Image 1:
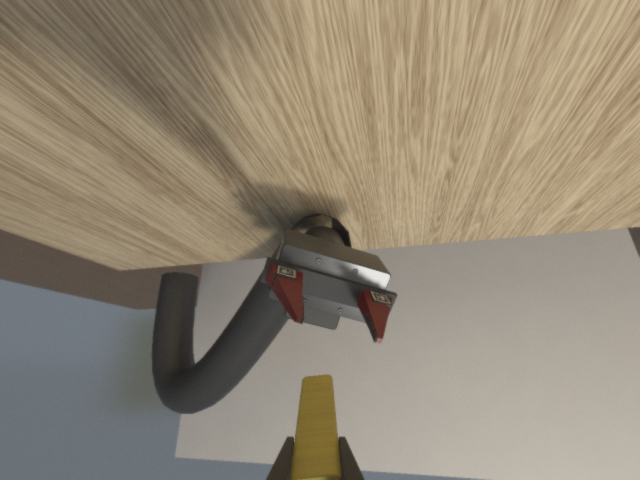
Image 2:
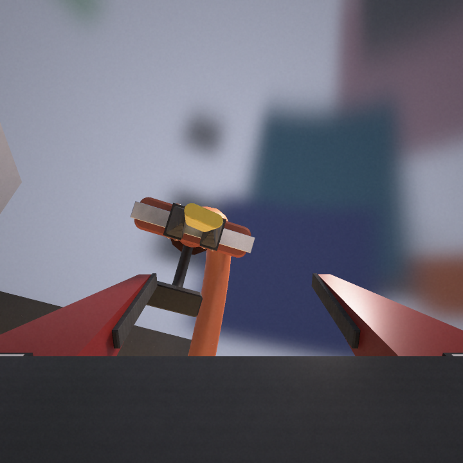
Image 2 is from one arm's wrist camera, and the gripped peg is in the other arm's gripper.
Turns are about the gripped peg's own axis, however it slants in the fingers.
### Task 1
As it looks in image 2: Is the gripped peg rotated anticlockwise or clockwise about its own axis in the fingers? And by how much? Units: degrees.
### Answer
Clockwise, 6°

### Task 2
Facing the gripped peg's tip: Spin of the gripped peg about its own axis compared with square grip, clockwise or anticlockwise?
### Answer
Clockwise

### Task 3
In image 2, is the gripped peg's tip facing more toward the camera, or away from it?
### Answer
Toward

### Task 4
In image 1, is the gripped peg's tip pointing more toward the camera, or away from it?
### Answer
Away

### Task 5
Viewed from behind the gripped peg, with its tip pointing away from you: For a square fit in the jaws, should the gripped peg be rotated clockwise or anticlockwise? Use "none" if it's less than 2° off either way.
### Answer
Clockwise
